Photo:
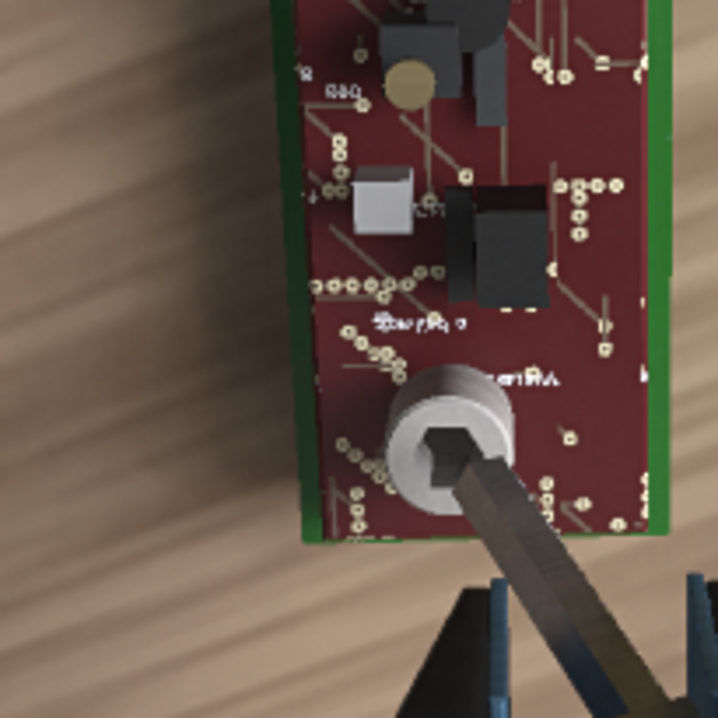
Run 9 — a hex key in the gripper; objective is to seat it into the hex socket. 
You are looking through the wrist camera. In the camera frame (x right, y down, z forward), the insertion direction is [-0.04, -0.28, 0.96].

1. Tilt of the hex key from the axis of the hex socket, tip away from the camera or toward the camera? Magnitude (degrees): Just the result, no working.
13° toward

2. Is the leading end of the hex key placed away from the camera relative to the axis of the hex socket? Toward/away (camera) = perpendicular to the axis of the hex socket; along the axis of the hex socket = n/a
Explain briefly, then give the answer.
Tip at (482, 481), hex socket at (447, 458)
Gap along the axis ≈ 8.8 mm
Pushed straight in, it lands at (484, 440)
Its miss has a component of 19.9 px toward the camera
Scale that way ≈ 10.11 px/mm
Offset = 19.9 / 10.11 = 2.0 mm
So: no

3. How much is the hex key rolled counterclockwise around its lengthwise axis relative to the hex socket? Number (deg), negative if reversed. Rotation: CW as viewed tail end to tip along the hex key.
0

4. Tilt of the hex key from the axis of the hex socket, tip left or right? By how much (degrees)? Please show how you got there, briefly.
Tip at (482, 481)
20 mm back along its center line: (582, 633)
If it were straight, that would be at (477, 593)
The difference has a component of 108.5 px right
At about 12.99 px/mm, that's 108.5 / 12.99 = 8.4 mm
Its tail end leans asin(8.4 / 20) = 25° that way, so its tip points left
So: 25° left
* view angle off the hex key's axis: 45°
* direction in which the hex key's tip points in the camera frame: [-0.43, -0.48, 0.76]
